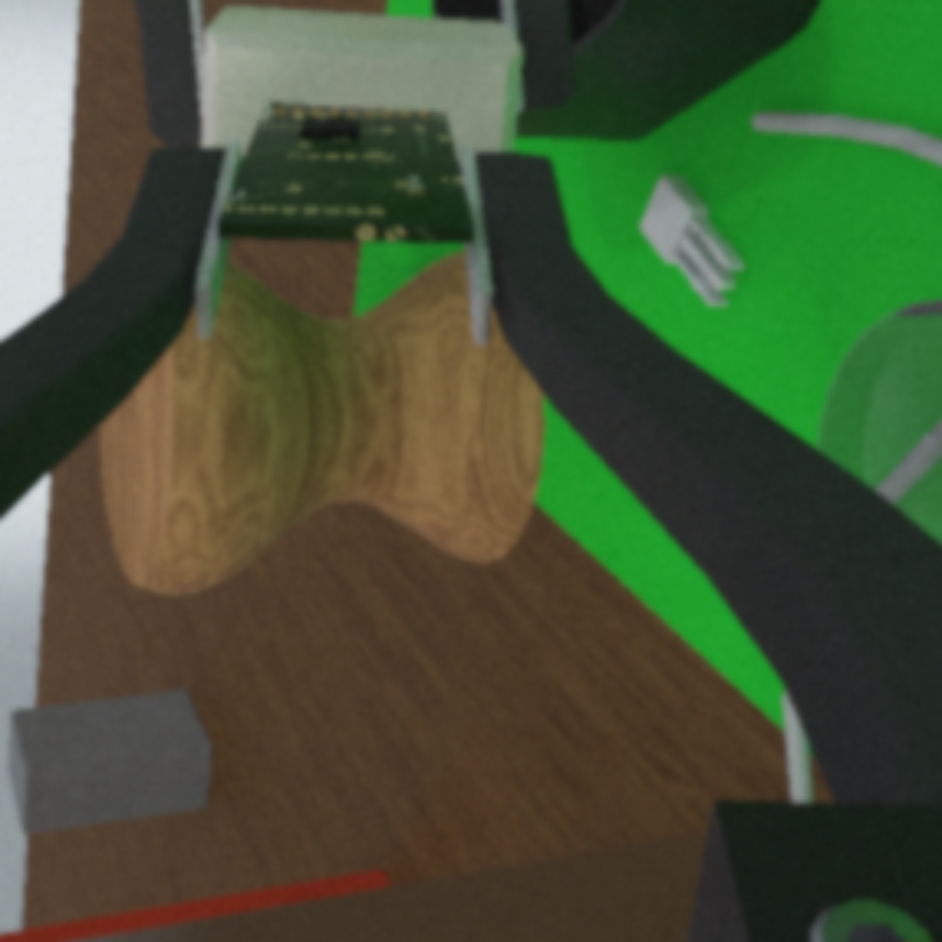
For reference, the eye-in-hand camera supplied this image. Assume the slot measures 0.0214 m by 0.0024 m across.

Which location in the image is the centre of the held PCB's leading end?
(354, 116)
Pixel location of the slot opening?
(355, 117)
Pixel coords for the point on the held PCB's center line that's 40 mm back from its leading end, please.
(347, 206)
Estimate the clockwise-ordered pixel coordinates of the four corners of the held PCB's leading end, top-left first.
(264, 107), (445, 111), (445, 124), (264, 121)
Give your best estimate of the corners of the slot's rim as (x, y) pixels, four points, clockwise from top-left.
(269, 102), (444, 113), (442, 133), (268, 122)
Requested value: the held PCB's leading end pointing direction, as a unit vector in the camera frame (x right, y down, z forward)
[0.03, -0.24, 0.97]
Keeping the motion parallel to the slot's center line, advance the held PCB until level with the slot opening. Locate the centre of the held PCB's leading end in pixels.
(356, 97)
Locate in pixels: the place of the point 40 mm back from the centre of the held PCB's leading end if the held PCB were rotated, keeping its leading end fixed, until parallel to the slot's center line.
(347, 206)
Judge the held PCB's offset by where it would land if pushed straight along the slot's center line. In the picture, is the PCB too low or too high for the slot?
It's too high in the picture.
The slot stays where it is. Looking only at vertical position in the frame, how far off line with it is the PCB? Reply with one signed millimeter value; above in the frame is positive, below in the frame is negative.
+2.6 mm
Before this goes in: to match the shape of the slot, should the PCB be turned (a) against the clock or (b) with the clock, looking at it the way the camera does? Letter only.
b
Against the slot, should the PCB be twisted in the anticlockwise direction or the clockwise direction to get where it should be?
clockwise
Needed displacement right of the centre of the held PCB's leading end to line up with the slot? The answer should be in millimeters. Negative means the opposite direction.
0.0
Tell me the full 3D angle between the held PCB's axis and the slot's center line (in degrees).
0°
